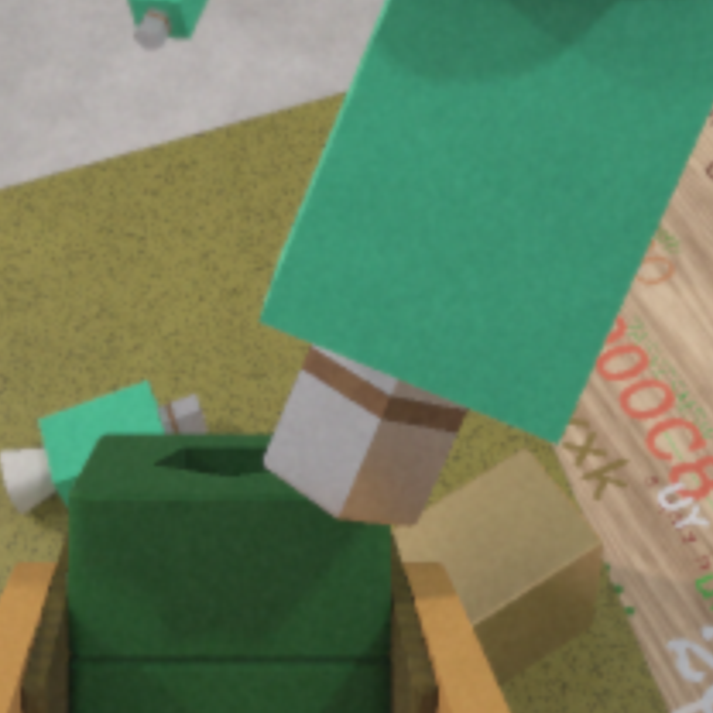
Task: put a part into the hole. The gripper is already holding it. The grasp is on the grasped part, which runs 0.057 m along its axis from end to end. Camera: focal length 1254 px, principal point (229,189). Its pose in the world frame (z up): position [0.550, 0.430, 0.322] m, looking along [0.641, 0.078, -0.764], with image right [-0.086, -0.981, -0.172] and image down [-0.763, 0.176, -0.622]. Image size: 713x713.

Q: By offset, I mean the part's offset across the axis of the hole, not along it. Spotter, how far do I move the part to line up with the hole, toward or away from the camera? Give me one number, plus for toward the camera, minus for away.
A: -21.2 mm
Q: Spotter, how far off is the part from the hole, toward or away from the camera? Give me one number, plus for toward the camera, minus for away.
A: +21.2 mm
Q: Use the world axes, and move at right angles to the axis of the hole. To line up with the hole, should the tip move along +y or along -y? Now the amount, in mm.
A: +y, 9.2 mm
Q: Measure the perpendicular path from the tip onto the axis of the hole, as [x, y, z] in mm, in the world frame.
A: [14.3, 9.2, -15.2]
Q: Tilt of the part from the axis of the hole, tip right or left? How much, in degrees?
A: left, 21.8°
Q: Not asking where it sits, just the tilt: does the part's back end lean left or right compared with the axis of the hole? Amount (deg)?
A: right, 21.8°
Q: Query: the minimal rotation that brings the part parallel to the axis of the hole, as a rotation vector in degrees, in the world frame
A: [-13, 7, 18]
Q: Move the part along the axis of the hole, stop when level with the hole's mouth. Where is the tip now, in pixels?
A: (338,522)
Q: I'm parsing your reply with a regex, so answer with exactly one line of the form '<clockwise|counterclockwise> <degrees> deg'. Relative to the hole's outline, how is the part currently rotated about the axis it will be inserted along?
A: clockwise 4.1 deg
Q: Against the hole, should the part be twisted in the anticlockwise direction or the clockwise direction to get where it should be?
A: anticlockwise
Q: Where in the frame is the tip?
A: (338,487)
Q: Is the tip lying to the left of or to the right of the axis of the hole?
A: right
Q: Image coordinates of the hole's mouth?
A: (229,459)
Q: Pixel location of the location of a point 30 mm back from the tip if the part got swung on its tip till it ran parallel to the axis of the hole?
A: (337,64)
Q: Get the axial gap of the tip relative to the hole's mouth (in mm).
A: 2.4 mm
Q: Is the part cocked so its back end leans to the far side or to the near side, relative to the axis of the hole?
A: near side
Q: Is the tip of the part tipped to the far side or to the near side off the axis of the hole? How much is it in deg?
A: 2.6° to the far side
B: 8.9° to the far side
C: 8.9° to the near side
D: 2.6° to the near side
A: B
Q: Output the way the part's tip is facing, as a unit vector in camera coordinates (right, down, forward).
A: [-0.37, 0.92, 0.15]
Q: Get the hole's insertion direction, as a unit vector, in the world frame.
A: [-0.77, 0.18, -0.62]
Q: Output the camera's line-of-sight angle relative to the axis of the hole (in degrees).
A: 78.4°
